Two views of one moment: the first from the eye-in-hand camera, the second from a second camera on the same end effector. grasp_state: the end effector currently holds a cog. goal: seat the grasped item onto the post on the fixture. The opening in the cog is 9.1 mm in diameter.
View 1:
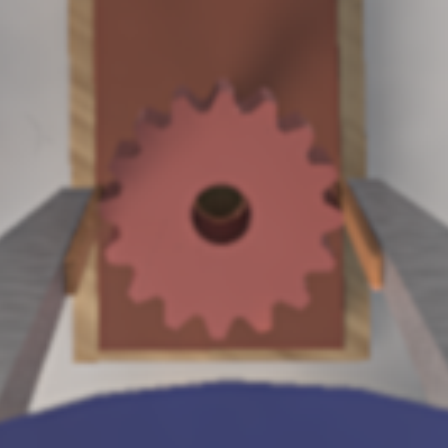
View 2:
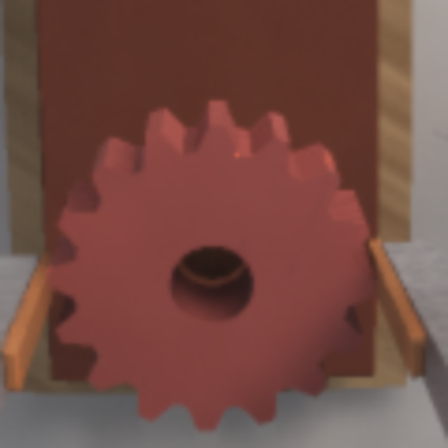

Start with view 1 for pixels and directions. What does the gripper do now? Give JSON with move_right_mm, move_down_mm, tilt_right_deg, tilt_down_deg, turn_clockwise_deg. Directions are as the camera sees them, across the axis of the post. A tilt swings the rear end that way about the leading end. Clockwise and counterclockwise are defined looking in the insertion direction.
{"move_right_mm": -0.1, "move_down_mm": 0.2, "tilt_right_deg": 0, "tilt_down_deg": 0, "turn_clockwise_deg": 0}
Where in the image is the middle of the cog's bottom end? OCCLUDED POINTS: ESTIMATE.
[219, 192]
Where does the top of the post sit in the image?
[219, 193]
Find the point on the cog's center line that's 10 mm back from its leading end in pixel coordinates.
[221, 210]
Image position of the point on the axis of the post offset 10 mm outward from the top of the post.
[219, 211]
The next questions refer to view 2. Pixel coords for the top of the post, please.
[212, 246]
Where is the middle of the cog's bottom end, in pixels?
[211, 249]
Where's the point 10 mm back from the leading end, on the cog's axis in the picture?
[212, 277]
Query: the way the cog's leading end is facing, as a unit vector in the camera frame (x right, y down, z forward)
[0.03, -0.05, 1.00]
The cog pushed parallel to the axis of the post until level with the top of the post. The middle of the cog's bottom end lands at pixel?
[211, 248]
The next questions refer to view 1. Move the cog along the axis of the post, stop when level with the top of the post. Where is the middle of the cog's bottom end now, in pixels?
[219, 191]
